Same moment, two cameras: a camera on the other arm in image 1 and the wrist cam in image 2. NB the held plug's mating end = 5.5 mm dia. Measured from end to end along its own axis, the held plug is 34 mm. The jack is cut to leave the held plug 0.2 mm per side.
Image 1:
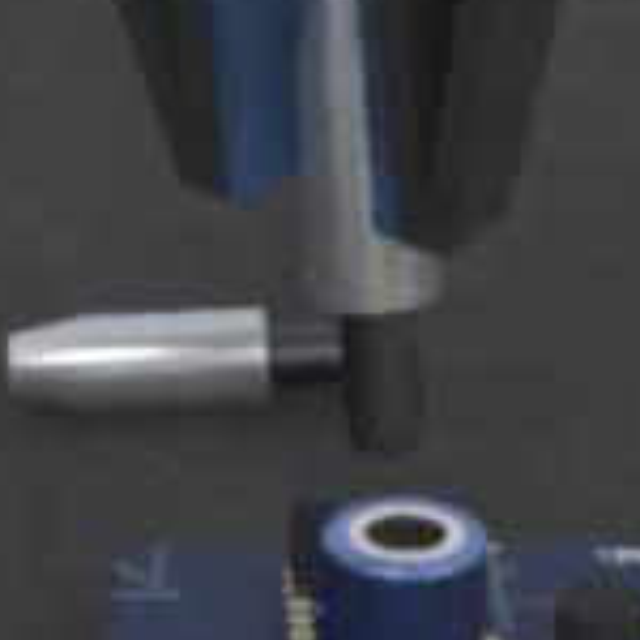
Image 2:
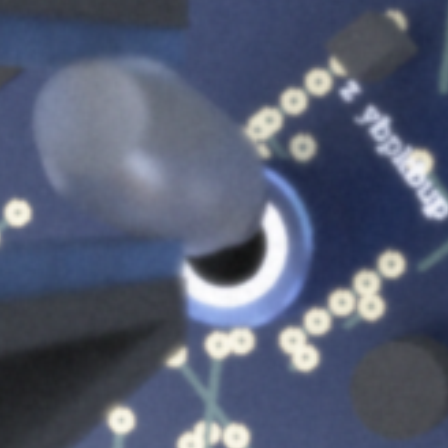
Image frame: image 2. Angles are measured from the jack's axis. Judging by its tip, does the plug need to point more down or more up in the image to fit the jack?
up

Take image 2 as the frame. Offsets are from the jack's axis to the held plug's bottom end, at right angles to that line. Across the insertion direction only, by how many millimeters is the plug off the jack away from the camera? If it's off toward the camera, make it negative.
-2.0 mm

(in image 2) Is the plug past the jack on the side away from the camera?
No

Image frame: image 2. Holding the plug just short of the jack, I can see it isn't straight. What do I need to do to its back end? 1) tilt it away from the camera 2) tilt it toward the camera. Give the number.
1

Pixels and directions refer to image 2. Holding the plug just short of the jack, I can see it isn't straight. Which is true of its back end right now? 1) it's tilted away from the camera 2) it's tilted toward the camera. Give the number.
2

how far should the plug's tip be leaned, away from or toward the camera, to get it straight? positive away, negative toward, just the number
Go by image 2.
-6°

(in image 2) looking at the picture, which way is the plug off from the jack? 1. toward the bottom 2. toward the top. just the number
2

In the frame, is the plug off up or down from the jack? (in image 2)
up
